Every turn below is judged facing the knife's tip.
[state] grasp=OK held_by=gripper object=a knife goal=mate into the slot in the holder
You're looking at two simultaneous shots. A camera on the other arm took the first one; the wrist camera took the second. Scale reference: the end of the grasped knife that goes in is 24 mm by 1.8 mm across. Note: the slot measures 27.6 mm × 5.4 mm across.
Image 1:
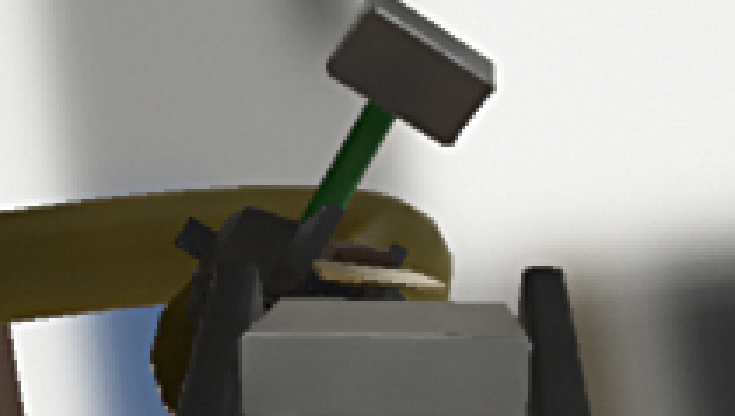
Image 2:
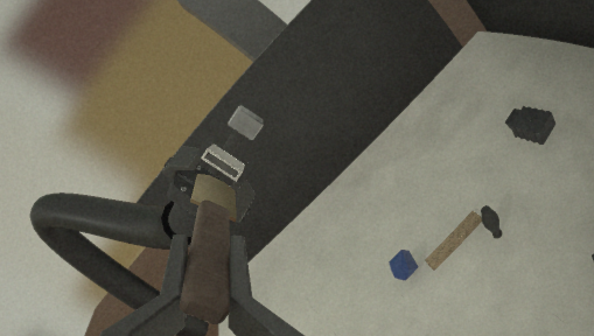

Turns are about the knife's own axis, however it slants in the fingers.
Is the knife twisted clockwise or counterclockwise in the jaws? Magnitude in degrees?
25° counterclockwise

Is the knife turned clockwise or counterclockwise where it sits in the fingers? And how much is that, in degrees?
25° counterclockwise
